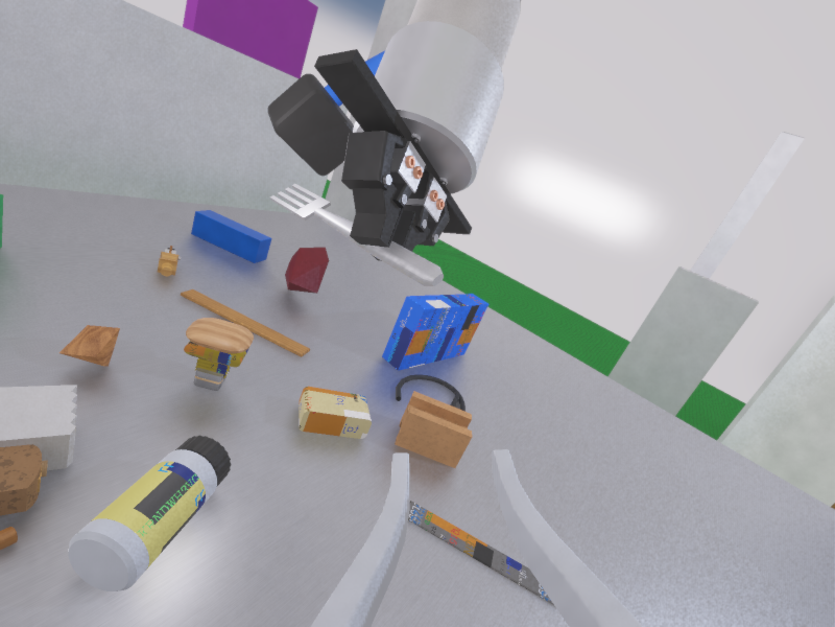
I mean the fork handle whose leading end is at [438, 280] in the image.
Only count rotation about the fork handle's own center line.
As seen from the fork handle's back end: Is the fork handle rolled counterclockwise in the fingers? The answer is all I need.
Yes
